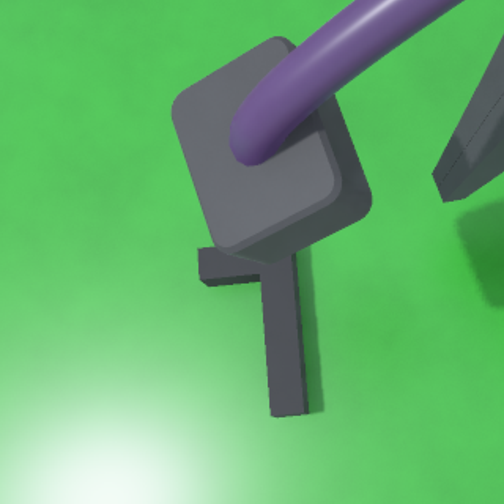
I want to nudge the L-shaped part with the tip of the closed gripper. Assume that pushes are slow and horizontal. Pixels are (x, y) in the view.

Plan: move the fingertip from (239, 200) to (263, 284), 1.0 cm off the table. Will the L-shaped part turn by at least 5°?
No.
